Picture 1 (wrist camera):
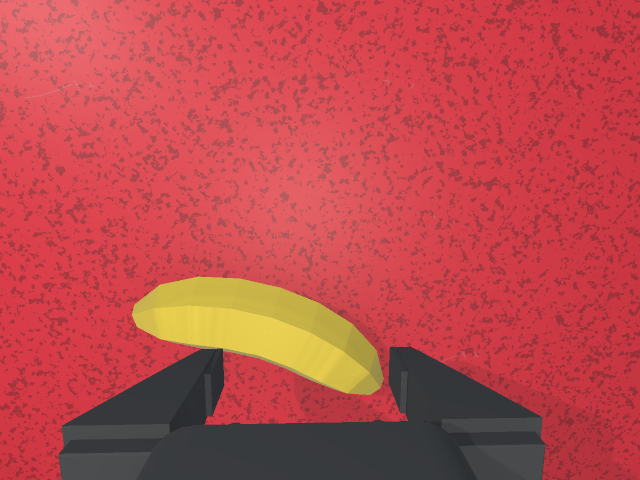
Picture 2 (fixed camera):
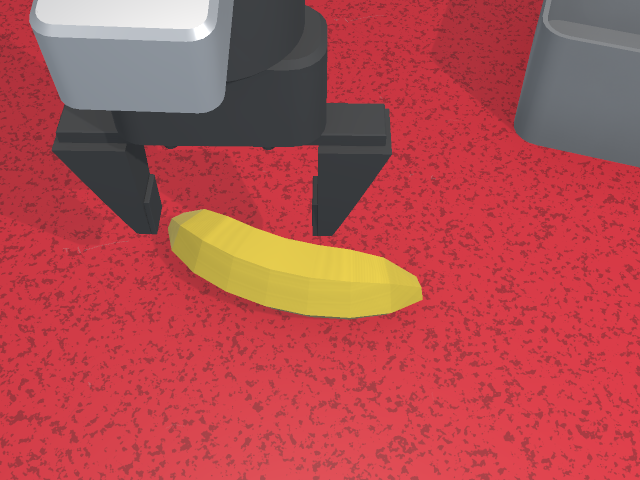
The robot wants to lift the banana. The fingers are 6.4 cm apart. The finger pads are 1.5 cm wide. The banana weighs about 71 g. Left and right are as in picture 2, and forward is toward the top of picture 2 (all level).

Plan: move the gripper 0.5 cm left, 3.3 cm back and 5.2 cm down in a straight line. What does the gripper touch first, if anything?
The banana
